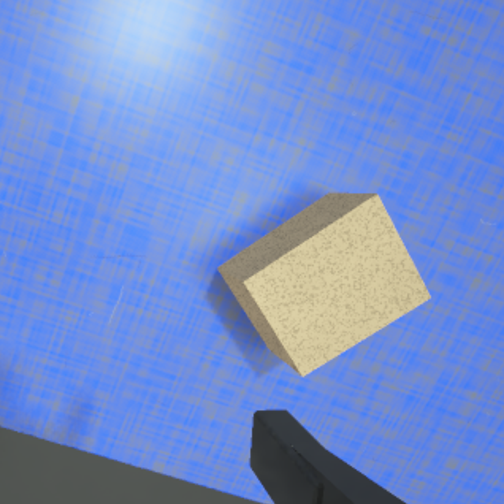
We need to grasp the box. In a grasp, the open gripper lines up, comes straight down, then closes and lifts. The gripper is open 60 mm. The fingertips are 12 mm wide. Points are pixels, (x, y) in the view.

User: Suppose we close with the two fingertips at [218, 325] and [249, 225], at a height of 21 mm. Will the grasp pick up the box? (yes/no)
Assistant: no
